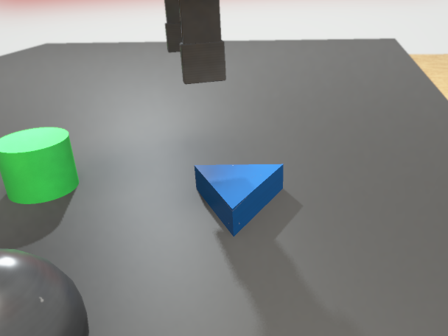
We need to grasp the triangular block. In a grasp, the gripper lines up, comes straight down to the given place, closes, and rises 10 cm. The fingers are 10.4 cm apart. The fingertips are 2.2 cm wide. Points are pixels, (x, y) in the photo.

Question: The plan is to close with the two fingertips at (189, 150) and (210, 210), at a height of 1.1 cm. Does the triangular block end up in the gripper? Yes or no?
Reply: No
